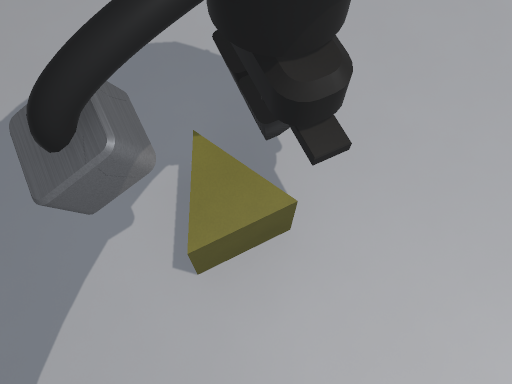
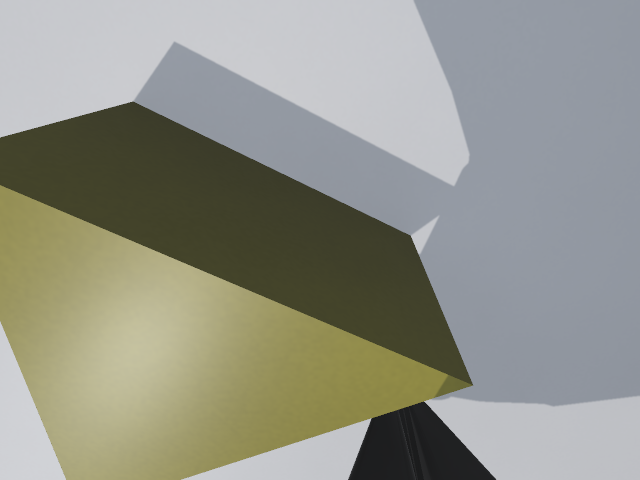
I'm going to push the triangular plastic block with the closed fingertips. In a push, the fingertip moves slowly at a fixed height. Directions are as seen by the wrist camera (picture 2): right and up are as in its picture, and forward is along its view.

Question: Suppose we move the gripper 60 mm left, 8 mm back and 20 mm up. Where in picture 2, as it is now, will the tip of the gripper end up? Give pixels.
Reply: (105, 326)

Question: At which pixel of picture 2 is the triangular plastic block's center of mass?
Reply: (215, 286)

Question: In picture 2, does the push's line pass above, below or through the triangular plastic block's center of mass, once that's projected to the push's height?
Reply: Below it

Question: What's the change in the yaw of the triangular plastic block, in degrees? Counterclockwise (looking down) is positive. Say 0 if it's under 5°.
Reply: -37

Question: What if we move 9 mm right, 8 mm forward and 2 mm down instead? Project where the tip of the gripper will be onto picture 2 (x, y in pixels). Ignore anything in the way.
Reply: (431, 406)
